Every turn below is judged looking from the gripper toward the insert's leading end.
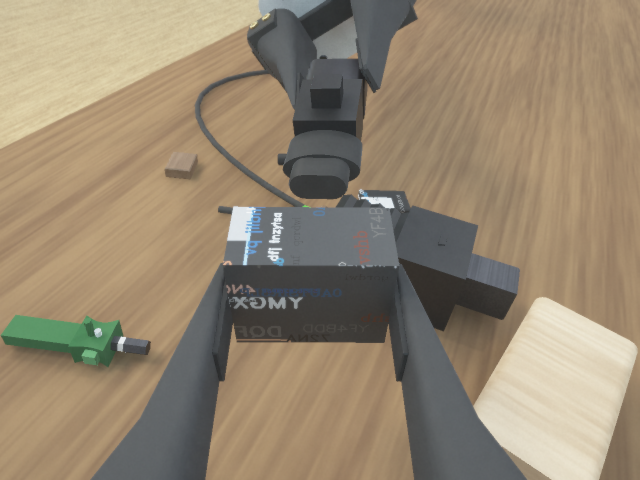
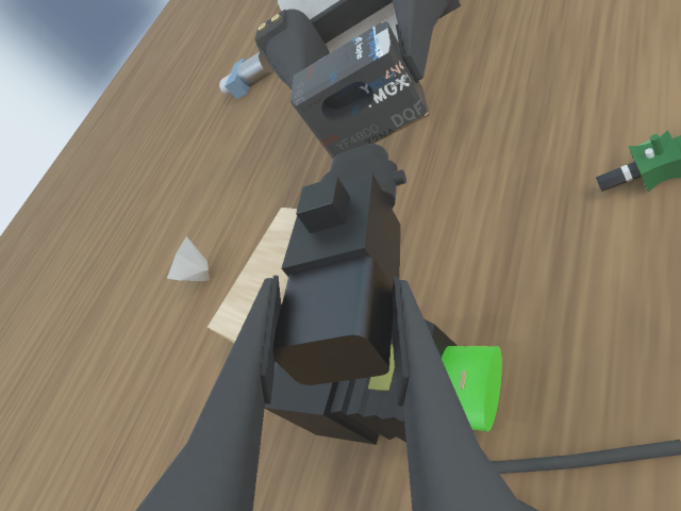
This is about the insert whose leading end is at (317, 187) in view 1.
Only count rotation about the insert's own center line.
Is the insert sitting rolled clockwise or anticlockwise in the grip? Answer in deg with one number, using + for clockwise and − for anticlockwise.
-27
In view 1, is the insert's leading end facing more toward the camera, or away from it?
Toward
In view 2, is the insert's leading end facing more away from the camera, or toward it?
Away
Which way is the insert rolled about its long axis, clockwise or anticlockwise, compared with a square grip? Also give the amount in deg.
Anticlockwise, 27°
